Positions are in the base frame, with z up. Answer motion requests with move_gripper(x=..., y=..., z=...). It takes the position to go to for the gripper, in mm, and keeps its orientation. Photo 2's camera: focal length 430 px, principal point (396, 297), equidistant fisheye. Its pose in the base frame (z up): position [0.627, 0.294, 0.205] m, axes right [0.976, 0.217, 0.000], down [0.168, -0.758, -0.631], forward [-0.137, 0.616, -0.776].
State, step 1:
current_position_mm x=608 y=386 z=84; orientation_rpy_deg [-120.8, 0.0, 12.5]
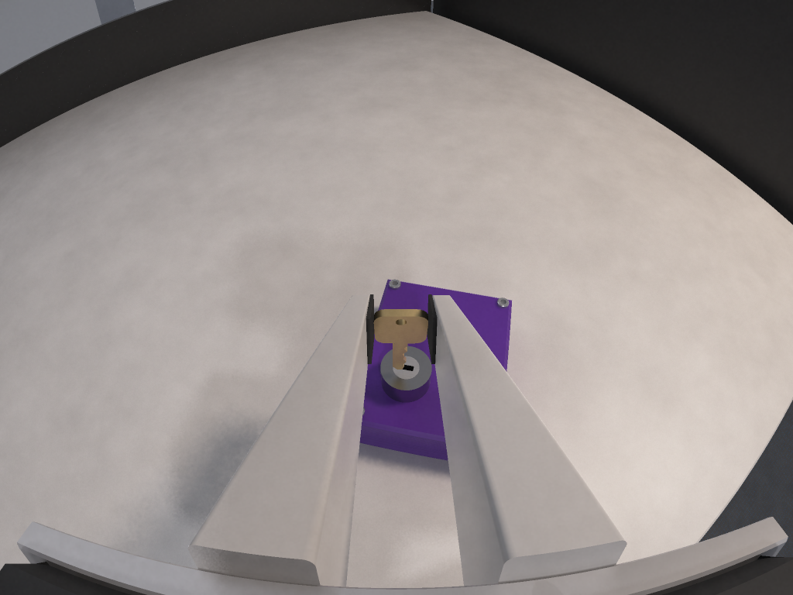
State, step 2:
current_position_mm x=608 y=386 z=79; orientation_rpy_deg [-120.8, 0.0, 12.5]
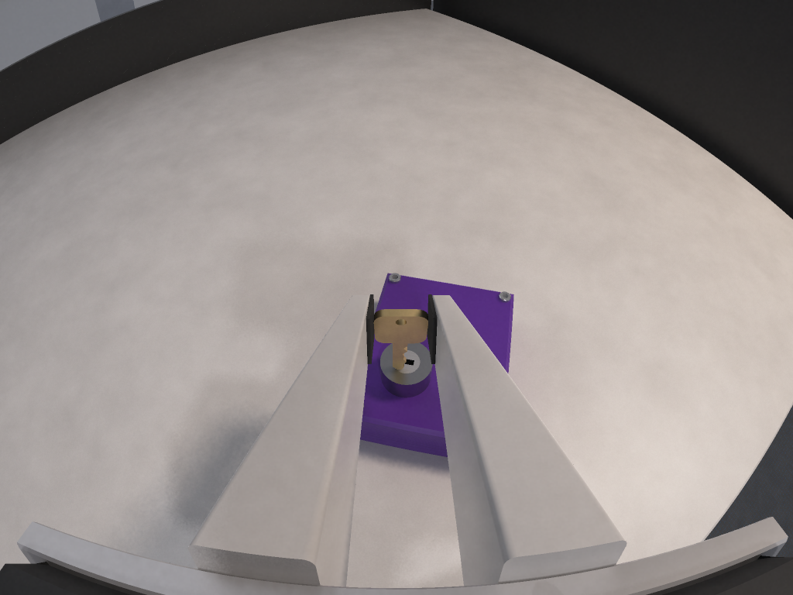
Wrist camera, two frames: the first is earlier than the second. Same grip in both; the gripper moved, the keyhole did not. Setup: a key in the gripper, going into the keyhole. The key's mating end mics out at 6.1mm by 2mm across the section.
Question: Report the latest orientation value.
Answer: [-120.8, 0.0, 12.5]
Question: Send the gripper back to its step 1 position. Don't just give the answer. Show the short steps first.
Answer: Now at x=608 y=386 z=79
Move by x=0 y=0 z=5
x: 608 + 0 = 608
y: 386 + 0 = 386
z: 79 + 5 = 84
Answer: move_gripper(x=608, y=386, z=84)
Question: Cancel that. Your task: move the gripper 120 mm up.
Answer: move_gripper(x=608, y=386, z=199)
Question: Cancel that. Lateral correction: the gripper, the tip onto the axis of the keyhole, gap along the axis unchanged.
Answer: move_gripper(x=610, y=390, z=79)
